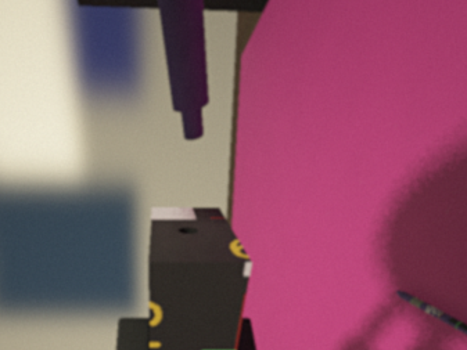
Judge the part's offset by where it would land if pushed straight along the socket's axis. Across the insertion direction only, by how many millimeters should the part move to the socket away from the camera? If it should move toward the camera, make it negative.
-5.5 mm
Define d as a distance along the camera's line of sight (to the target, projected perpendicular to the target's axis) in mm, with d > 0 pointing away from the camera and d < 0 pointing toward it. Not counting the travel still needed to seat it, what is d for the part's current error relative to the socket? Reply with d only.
5.5
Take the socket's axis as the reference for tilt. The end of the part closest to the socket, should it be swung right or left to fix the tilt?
It should be swung left.
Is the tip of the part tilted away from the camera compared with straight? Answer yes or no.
yes
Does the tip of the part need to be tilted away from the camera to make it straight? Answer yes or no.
no
